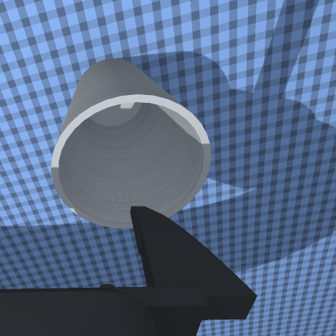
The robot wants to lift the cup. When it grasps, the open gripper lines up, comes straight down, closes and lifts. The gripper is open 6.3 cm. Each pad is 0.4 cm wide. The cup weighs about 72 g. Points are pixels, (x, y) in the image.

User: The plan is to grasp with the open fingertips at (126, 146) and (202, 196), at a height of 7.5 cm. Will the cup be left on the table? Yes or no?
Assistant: No
